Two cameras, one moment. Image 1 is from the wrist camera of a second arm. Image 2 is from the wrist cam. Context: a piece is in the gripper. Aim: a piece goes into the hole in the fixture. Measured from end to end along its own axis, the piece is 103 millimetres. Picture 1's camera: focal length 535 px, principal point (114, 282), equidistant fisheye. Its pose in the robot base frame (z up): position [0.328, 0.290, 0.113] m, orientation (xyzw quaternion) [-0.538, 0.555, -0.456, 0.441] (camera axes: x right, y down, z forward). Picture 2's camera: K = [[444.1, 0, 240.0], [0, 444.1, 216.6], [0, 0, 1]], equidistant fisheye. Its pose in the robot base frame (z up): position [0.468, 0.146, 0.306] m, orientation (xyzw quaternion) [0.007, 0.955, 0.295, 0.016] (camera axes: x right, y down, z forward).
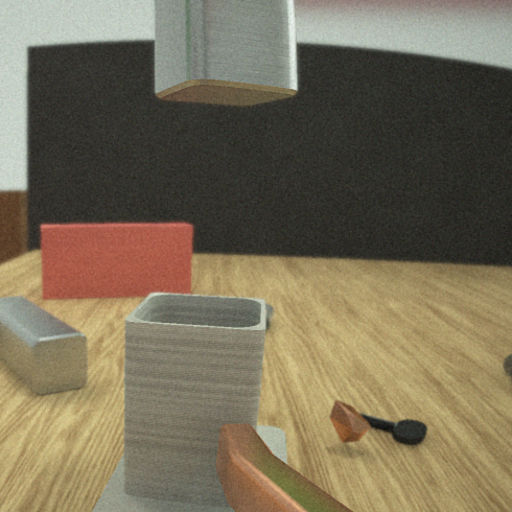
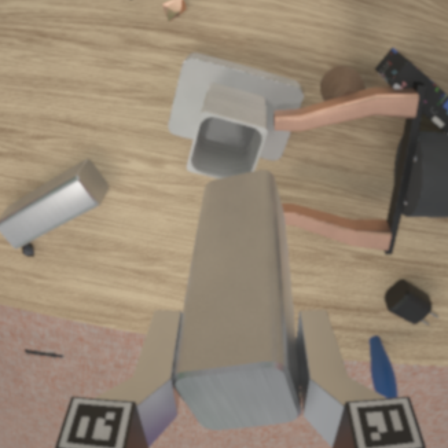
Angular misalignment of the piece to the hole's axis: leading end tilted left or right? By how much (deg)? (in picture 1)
0°
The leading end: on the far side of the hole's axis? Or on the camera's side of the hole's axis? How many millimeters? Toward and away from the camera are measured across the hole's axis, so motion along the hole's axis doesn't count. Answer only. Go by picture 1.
Camera's side, 11.5 mm
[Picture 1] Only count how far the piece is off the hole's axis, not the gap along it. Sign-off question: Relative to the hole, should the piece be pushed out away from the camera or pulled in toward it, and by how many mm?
Out away from the camera, 11.5 mm
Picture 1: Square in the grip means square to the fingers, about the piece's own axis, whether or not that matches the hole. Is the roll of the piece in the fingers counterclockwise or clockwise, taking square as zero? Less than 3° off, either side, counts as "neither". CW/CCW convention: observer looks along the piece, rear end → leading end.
Counterclockwise
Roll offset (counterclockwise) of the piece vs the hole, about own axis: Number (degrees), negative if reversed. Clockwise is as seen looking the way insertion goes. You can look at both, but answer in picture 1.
31
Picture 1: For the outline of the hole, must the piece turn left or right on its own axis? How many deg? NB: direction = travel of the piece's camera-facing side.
Left, 31°
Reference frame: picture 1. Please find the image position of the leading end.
(224, 96)
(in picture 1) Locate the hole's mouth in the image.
(201, 309)
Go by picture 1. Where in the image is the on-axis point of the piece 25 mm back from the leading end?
(222, 11)
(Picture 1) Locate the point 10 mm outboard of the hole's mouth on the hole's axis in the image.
(202, 277)
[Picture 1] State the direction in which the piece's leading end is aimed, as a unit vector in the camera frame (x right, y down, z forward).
[0.00, 0.98, 0.19]
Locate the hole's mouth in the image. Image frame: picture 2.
(225, 150)
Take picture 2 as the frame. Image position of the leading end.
(245, 203)
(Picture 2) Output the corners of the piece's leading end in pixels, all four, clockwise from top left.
(204, 183), (270, 168), (284, 223), (223, 235)
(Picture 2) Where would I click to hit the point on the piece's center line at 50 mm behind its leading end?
(243, 277)
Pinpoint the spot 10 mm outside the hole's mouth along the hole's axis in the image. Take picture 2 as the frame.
(224, 158)
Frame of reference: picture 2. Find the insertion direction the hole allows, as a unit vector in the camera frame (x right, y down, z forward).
[0.03, -0.56, 0.83]
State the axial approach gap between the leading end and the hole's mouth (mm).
62.7 mm
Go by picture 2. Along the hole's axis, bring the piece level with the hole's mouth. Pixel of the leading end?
(247, 145)
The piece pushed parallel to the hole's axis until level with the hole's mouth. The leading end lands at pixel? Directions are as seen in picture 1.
(219, 319)
